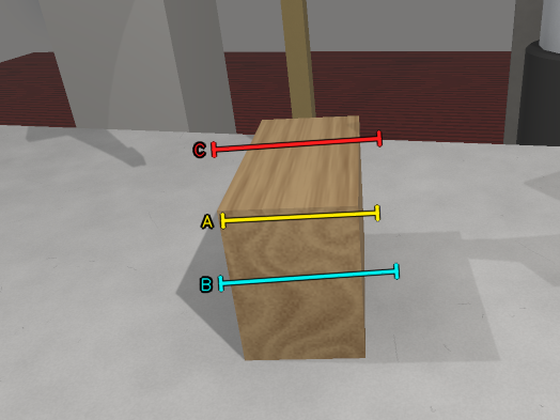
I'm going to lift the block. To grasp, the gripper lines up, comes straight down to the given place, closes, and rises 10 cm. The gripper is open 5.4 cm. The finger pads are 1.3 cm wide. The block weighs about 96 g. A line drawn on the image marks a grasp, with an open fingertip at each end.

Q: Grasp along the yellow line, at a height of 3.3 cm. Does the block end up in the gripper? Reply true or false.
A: true
